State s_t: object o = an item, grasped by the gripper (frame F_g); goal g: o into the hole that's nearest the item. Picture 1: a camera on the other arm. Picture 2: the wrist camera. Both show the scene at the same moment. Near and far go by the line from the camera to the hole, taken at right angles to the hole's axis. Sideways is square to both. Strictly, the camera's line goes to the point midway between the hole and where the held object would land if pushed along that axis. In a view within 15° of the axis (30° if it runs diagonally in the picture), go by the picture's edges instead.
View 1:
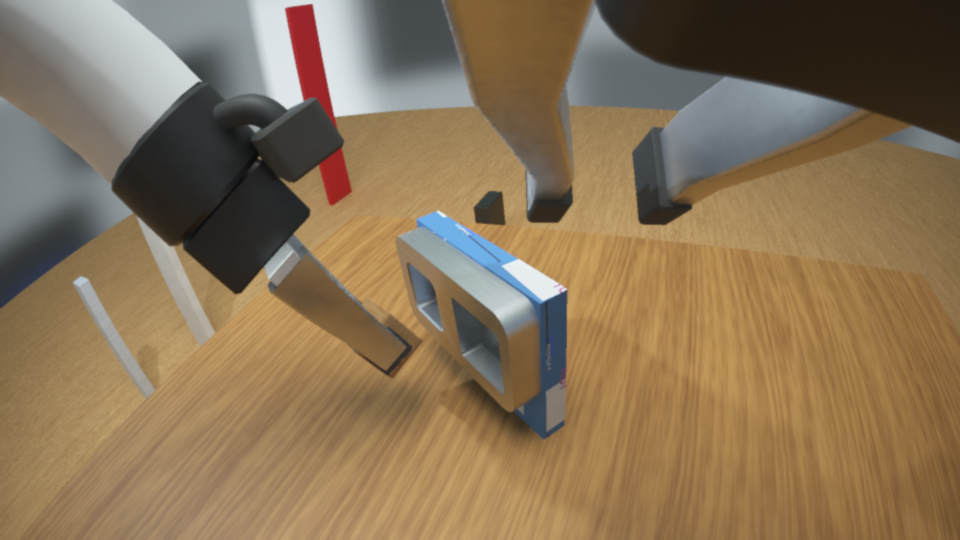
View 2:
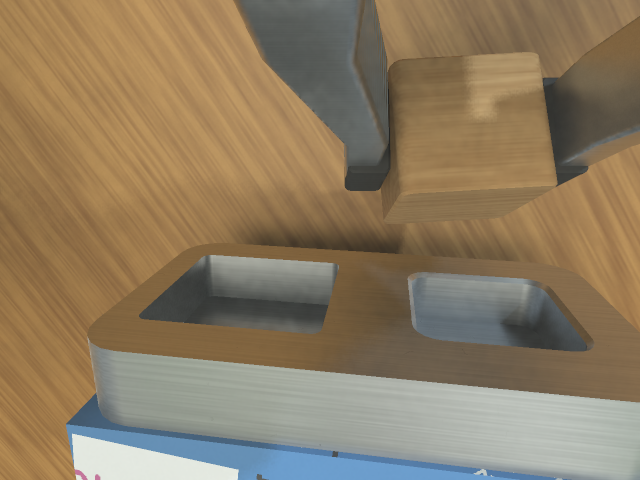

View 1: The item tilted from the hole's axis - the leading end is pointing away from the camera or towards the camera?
Towards
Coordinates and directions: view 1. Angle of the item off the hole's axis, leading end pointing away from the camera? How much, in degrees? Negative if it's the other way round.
-10.3
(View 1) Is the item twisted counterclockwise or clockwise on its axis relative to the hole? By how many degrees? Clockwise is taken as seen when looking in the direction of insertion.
Counterclockwise, 8.2°
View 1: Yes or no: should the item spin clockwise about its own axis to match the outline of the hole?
Yes
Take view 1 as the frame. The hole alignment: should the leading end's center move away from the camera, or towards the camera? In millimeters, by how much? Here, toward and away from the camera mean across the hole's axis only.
Away, 9.2 mm
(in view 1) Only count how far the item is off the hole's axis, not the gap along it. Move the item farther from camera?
Yes
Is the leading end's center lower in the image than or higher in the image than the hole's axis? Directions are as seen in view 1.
Lower
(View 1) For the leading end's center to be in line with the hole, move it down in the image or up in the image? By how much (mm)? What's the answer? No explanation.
Up, 4.8 mm
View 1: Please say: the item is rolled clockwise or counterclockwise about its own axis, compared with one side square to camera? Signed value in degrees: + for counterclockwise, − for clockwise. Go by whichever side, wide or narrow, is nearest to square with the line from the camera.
-32.1
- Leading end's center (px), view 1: (394, 318)
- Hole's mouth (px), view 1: (424, 296)
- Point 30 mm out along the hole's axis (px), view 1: (383, 315)
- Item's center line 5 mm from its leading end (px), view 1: (389, 324)
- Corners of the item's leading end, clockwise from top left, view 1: (367, 296), (388, 311), (423, 340), (400, 323)
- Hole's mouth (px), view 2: (488, 305)
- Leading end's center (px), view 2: (459, 207)
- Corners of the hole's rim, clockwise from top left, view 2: (411, 272), (541, 281), (596, 350), (418, 335)
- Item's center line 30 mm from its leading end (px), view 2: (446, 91)
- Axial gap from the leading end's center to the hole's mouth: 25.8 mm
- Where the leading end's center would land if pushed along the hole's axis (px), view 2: (448, 304)
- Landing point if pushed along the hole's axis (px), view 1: (431, 301)
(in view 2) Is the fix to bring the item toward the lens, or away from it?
Away from the lens, 3.7 mm.
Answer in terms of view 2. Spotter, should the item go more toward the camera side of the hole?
No
